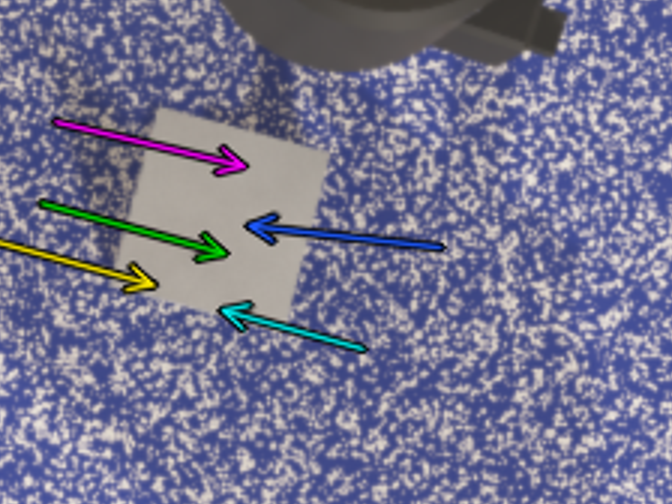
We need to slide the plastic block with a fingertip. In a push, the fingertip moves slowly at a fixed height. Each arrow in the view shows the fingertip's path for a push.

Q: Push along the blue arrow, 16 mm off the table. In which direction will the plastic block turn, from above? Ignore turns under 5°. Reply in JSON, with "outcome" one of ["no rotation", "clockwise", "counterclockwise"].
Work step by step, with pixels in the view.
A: The push goes from [441, 247] to [249, 226].
In the view, it goes mostly left.
The center of mass is at [214, 222].
The push's line passes through the center of mass.
Pushing left, through the center of mass, slides it with almost no turn.
Answer: {"outcome": "no rotation"}
